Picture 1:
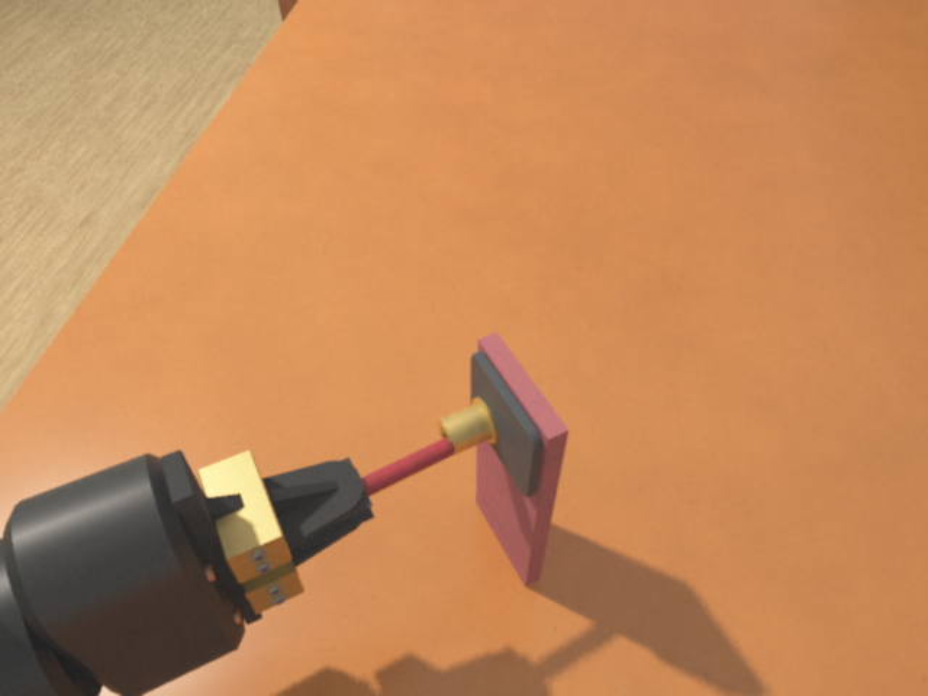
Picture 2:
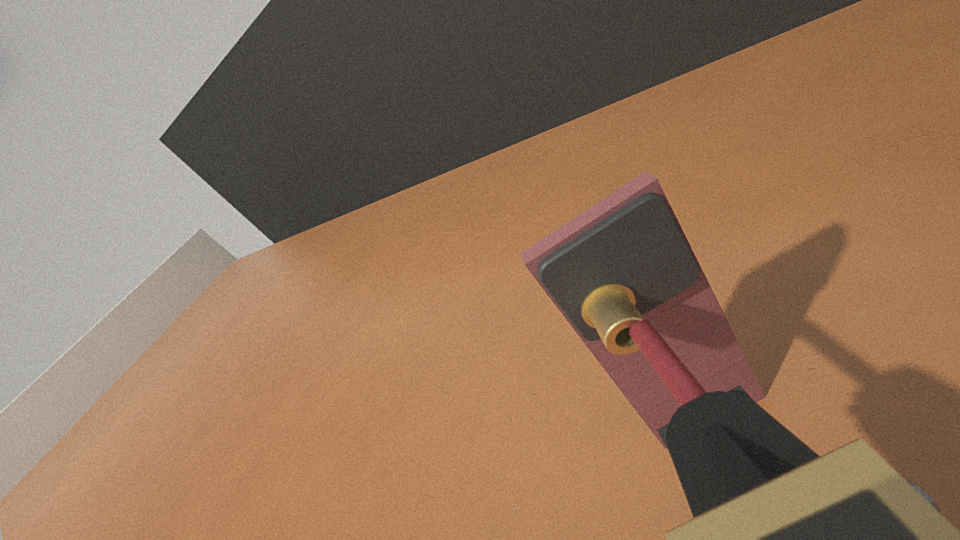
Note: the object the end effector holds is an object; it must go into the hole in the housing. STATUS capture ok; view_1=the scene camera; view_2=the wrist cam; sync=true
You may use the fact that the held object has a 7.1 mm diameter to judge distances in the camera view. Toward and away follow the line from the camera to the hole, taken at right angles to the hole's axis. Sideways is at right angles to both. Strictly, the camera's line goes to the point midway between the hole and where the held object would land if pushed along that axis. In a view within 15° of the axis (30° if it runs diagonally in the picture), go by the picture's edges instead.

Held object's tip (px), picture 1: [449, 446]
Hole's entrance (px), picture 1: [445, 437]
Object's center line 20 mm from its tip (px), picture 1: [399, 470]
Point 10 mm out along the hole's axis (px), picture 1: [420, 448]
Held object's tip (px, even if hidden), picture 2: [639, 328]
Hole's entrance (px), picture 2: [627, 337]
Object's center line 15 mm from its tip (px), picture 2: [665, 361]
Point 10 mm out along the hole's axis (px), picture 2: [641, 359]
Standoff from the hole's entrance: 0.3 mm
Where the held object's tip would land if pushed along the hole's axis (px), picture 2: [639, 328]
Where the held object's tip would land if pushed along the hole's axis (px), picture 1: [450, 445]

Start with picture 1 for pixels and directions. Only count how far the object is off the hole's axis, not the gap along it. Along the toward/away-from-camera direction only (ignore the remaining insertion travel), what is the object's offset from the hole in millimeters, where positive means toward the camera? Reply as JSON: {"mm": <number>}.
{"mm": 2.9}

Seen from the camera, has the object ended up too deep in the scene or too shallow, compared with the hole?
Too shallow

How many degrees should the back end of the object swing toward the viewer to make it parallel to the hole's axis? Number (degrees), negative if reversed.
-1

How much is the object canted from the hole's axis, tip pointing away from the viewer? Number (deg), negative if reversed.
1

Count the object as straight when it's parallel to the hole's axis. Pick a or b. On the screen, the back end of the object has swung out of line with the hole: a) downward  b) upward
a
